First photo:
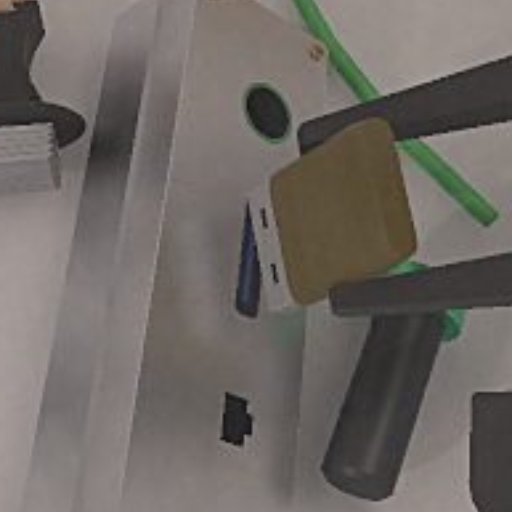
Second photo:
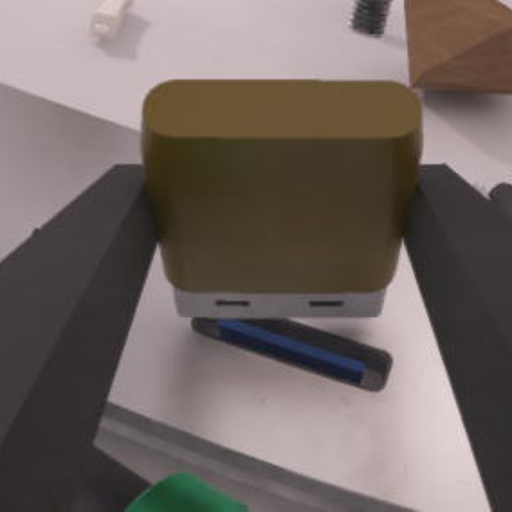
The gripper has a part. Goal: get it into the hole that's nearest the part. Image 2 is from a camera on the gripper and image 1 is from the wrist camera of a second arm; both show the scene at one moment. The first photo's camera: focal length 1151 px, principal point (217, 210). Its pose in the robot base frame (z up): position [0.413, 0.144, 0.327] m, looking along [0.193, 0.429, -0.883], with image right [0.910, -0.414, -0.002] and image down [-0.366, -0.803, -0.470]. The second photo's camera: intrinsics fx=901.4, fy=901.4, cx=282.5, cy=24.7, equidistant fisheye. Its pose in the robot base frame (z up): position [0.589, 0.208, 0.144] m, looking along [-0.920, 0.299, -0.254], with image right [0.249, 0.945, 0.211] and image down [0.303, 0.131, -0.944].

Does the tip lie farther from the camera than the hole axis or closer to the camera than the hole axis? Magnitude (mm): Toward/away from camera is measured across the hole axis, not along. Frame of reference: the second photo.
farther, 4 mm

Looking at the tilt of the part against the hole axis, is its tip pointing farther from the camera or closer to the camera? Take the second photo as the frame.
closer

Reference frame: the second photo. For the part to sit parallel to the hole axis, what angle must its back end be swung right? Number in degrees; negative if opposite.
-1

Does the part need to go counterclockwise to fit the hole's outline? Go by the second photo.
No

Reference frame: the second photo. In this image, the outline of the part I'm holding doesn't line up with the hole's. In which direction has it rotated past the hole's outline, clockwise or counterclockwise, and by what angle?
Counterclockwise, 20°.

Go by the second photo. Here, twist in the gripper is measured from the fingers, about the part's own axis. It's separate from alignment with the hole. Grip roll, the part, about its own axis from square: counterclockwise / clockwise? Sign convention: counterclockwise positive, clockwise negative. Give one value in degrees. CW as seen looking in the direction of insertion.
0

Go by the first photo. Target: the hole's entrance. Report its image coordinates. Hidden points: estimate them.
(252, 255)

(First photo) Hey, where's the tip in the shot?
(266, 252)

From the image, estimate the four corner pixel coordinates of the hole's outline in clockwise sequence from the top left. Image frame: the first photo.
(249, 195), (267, 204), (255, 317), (236, 309)

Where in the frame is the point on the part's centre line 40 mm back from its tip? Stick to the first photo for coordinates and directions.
(366, 199)

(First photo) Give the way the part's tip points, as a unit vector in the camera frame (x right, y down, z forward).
[-0.52, 0.32, 0.79]

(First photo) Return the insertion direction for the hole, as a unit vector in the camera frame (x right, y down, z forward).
[-0.62, 0.30, 0.72]

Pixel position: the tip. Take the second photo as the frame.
(279, 303)

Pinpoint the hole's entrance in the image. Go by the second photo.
(291, 342)

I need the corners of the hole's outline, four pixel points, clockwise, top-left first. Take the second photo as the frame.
(206, 294), (391, 356), (379, 390), (192, 327)

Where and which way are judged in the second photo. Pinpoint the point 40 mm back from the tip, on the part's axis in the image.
(281, 152)

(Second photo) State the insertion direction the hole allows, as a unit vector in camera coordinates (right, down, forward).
[0.01, 0.61, 0.79]

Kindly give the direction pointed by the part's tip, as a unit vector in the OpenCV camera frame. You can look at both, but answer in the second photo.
[-0.01, 0.70, 0.71]

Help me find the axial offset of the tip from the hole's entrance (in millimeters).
9 mm

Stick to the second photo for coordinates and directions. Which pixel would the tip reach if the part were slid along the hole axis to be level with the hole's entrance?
(279, 322)

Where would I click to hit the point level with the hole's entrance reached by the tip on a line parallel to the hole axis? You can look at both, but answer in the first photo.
(242, 262)
